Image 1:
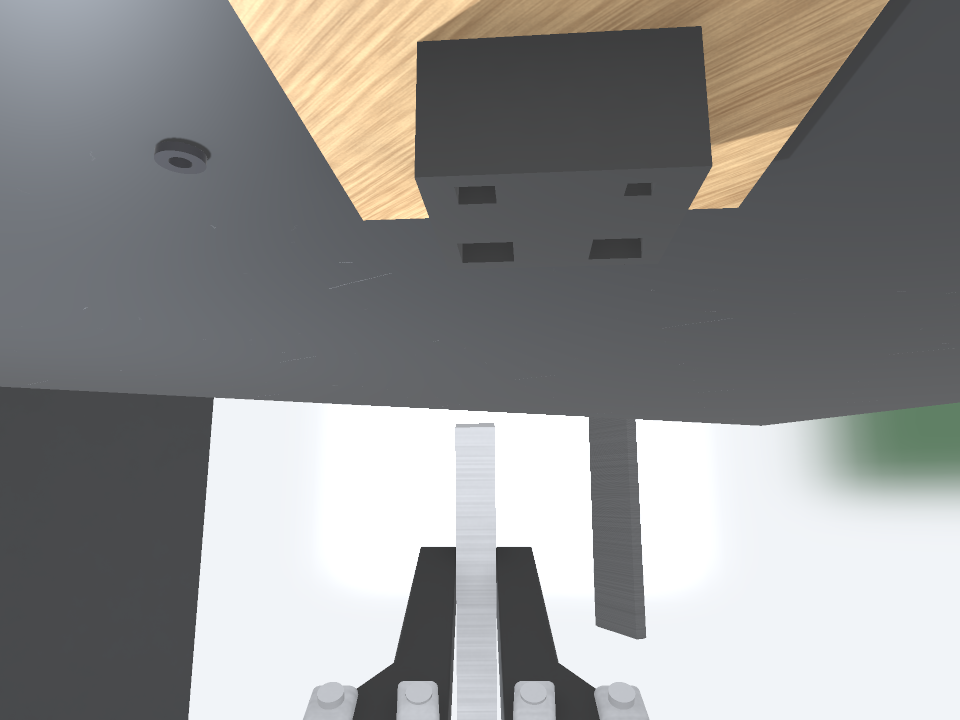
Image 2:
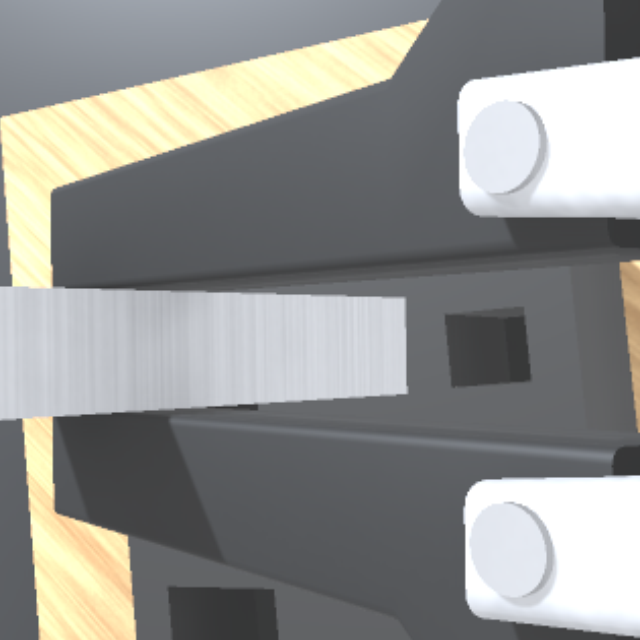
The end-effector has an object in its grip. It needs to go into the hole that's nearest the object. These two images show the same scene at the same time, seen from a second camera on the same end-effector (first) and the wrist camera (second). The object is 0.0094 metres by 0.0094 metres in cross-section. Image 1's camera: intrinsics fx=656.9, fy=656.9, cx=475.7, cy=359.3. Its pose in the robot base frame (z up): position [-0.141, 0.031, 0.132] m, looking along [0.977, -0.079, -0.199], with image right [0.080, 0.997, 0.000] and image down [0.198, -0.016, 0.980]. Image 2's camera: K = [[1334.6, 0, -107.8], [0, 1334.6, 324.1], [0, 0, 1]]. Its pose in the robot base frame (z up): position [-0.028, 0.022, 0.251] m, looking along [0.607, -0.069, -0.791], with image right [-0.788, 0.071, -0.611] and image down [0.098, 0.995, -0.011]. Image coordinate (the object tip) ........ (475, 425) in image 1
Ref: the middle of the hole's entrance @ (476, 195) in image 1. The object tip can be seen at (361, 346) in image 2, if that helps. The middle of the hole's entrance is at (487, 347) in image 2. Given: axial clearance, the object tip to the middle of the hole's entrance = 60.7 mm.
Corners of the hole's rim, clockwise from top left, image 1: (454, 187), (494, 185), (496, 203), (458, 204)
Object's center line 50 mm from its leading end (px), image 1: (476, 633)
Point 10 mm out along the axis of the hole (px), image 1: (476, 231)
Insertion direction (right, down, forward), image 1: [0.00, -0.98, 0.20]
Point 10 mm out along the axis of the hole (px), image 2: (467, 347)
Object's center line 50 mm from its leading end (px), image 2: (12, 352)
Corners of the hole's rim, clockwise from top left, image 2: (444, 314), (523, 306), (531, 382), (451, 387)
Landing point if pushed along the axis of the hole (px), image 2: (510, 345)
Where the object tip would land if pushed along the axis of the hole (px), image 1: (475, 190)
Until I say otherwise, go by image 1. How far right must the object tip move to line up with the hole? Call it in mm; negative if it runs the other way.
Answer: 0
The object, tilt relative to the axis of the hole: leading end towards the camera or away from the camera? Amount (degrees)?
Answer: Towards, 12°
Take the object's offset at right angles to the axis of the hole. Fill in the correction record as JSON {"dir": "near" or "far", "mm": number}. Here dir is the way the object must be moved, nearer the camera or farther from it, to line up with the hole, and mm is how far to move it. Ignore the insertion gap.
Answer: {"dir": "far", "mm": 3}
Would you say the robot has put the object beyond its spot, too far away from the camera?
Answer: No
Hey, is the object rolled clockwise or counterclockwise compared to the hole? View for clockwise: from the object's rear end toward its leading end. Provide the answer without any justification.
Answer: Clockwise
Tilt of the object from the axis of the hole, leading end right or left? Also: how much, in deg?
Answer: 0°
